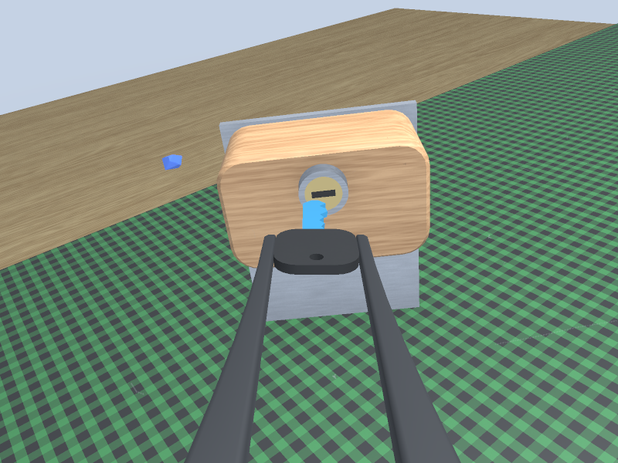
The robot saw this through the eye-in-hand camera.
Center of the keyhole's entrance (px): (323, 193)
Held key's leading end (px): (314, 202)
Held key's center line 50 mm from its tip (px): (316, 269)
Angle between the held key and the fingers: 0°
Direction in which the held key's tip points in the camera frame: [0.00, -0.41, 0.91]
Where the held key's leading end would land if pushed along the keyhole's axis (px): (314, 187)
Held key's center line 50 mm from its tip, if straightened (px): (317, 288)
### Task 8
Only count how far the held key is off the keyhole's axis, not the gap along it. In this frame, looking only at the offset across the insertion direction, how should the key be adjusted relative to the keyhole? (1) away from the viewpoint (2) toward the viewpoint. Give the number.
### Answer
1
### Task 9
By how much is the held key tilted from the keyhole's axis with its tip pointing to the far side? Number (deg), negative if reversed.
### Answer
7
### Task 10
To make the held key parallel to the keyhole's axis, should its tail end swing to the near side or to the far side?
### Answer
Far side
